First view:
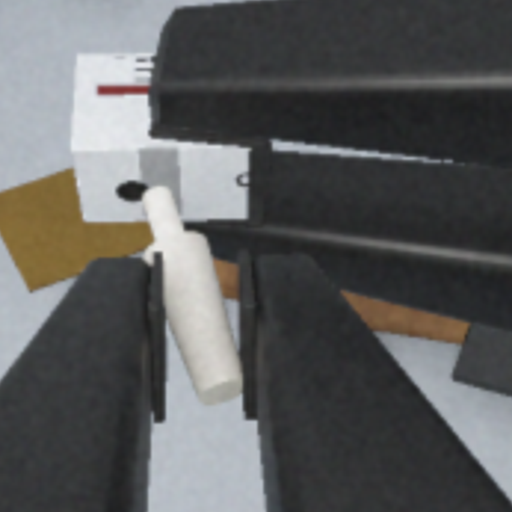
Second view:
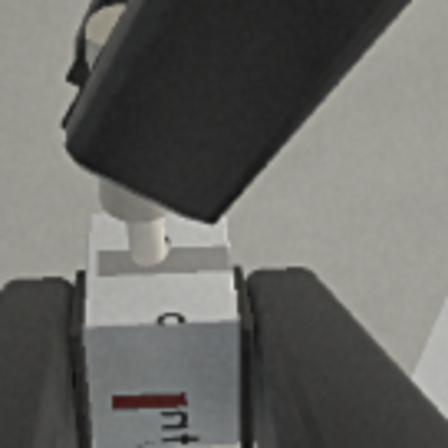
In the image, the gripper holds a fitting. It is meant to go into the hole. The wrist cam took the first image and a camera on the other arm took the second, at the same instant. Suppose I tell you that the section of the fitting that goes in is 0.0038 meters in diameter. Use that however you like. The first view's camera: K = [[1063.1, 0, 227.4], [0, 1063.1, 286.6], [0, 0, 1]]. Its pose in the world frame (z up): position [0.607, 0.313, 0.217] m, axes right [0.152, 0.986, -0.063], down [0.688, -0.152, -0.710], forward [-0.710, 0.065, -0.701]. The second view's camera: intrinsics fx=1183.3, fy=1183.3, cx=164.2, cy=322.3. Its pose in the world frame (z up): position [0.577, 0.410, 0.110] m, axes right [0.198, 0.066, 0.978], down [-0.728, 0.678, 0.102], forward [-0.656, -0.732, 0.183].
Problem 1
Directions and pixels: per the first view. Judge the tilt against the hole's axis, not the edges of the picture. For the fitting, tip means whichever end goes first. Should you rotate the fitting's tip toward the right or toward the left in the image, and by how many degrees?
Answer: Toward the right, 16°

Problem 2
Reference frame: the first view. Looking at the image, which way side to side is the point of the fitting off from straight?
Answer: Left

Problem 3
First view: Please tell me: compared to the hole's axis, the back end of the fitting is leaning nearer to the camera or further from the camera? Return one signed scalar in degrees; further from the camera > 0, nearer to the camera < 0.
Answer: 2

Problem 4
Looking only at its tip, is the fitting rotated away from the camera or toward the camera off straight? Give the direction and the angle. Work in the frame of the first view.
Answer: Toward the camera, 2°
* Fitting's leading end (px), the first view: [156, 195]
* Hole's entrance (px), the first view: [132, 191]
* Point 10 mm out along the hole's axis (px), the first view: [131, 255]
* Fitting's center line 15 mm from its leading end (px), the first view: [189, 292]
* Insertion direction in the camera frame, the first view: [-0.03, -0.84, 0.54]
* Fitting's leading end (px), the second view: [148, 253]
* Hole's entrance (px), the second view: [148, 243]
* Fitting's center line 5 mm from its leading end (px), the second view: [144, 219]
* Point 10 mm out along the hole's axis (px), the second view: [144, 159]
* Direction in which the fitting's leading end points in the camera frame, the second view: [0.07, 0.63, 0.77]
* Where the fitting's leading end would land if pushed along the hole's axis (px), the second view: [148, 258]
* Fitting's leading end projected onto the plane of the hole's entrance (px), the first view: [156, 191]

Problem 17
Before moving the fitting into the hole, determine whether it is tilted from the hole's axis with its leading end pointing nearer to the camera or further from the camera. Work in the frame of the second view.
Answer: Further

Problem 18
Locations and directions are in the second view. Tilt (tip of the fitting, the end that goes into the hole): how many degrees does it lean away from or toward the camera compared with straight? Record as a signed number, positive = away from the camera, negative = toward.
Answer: 15°
